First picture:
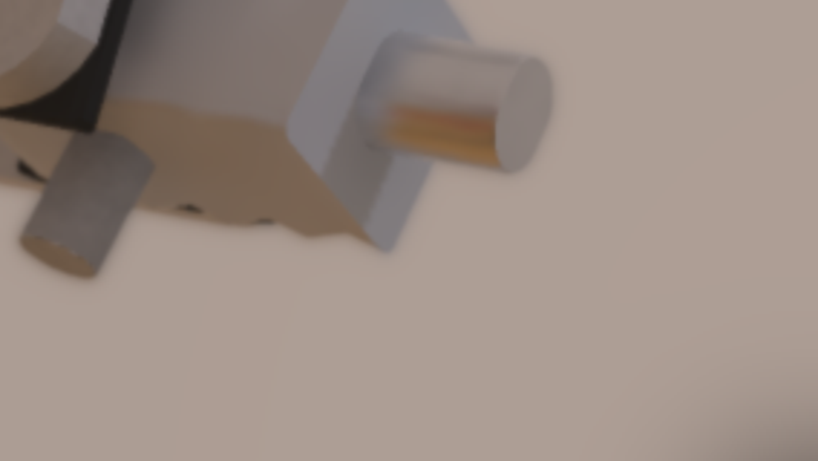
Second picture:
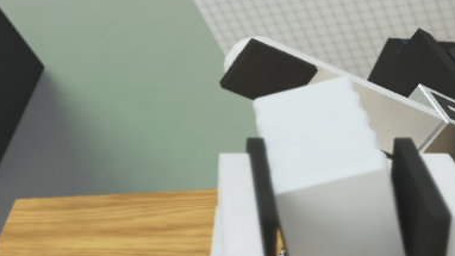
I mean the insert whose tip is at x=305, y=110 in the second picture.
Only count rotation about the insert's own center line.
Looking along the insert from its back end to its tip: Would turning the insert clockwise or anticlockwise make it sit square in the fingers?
clockwise
